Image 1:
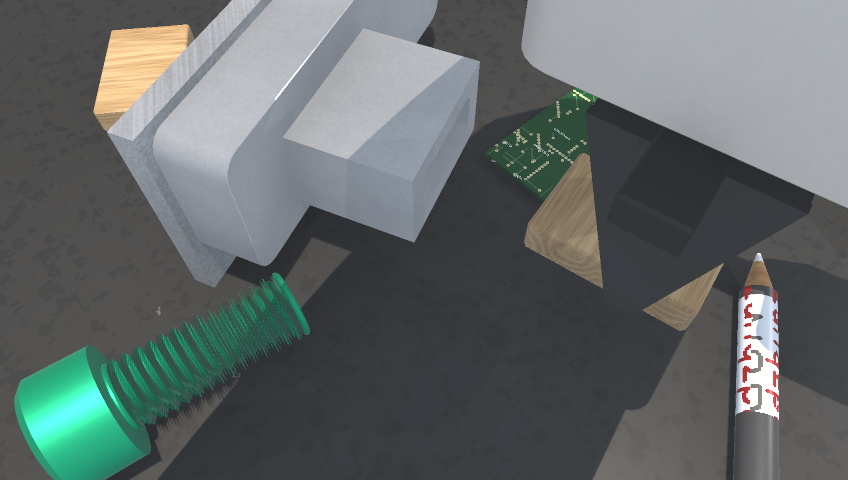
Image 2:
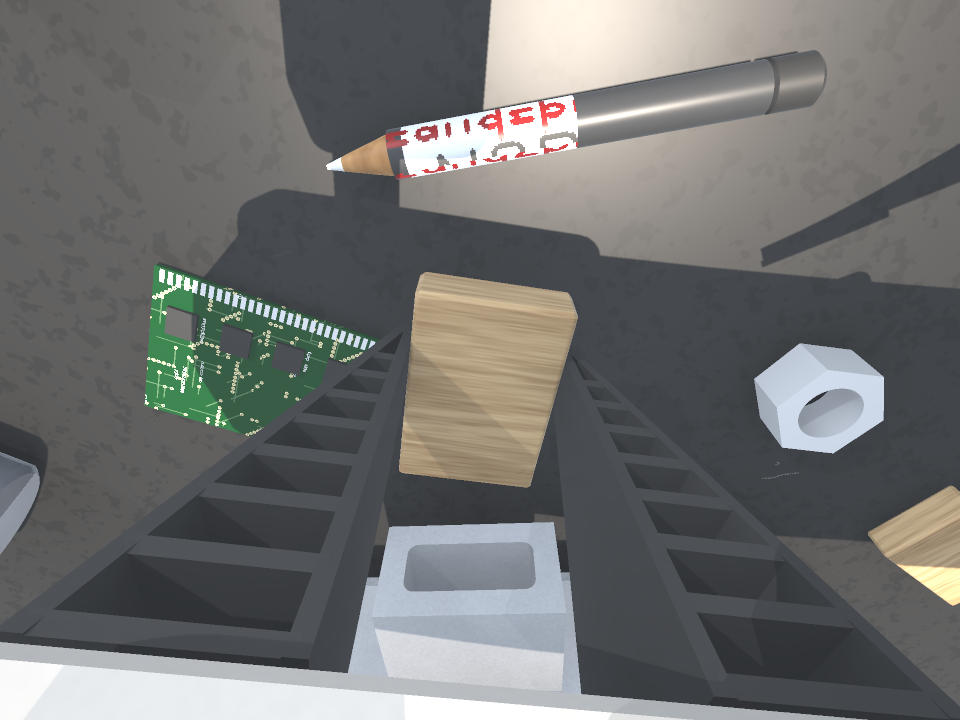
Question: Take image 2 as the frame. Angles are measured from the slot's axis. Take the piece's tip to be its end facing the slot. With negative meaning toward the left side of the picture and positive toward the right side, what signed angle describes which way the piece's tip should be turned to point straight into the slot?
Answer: +11.7°
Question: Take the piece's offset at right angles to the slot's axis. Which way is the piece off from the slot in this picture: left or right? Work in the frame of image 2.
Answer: right
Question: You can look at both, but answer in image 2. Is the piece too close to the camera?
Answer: No.
